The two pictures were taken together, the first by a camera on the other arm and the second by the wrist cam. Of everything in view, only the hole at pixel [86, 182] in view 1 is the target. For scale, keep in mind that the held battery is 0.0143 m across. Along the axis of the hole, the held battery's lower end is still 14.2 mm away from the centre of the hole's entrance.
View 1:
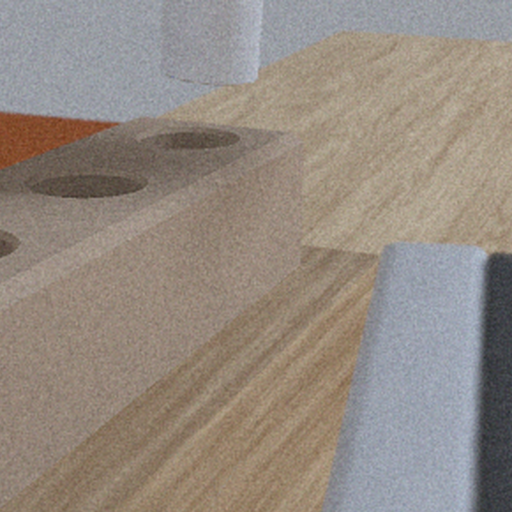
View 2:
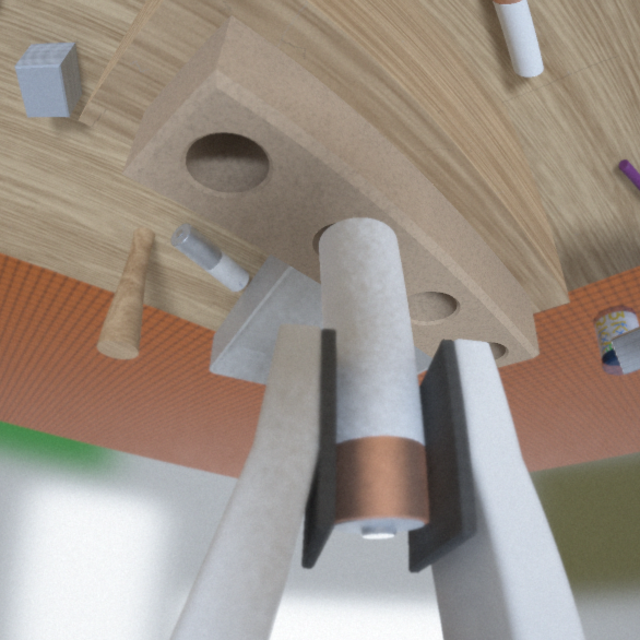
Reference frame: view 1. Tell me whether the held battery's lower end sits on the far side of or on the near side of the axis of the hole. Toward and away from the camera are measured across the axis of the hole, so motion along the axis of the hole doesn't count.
far side
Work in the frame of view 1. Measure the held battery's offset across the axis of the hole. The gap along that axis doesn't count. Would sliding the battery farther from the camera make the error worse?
Yes
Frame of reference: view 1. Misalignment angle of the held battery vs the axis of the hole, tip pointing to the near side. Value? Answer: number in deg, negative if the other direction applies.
-2.2
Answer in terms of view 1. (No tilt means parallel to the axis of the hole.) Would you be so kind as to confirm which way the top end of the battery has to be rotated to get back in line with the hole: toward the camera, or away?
Away
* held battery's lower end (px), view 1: x=208, y=75
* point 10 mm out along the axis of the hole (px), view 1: x=82, y=112
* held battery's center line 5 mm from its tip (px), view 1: x=210, y=40
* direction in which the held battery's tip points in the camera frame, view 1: [-0.10, 0.87, 0.49]
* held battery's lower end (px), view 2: x=357, y=243
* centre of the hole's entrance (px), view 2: x=347, y=247
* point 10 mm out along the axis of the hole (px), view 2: x=348, y=282
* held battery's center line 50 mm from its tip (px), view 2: x=378, y=527
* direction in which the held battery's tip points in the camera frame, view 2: [0.04, -0.93, 0.36]
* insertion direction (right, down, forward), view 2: [0.09, -0.95, 0.31]
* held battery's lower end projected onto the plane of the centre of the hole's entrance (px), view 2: x=355, y=188
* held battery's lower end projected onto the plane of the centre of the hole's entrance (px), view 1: x=209, y=172
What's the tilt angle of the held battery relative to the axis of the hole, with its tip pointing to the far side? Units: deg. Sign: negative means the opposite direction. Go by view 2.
2.5
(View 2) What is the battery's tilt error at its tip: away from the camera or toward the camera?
The tip is off by 2.5° away from the camera.
